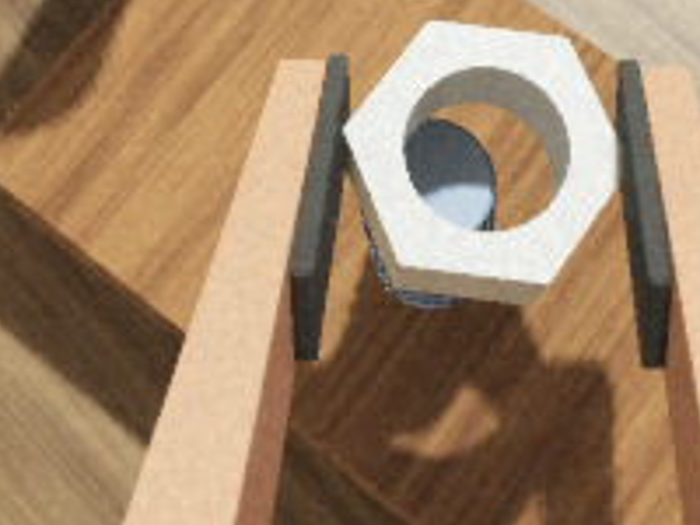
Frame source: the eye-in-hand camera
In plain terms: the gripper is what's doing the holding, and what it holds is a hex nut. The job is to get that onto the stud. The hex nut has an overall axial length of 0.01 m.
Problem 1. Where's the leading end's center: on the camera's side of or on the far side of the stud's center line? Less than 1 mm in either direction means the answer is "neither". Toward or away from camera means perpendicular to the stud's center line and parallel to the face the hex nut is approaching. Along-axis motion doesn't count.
neither
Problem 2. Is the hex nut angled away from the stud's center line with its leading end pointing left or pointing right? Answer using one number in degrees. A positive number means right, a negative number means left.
-5
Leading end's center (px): (474, 179)
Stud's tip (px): (426, 182)
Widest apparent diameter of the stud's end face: 138 px
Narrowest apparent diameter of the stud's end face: 134 px
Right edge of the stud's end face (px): (494, 178)
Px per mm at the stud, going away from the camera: 11.7
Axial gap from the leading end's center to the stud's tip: 1 mm
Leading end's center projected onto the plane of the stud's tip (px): (474, 183)
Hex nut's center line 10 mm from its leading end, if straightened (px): (474, 141)
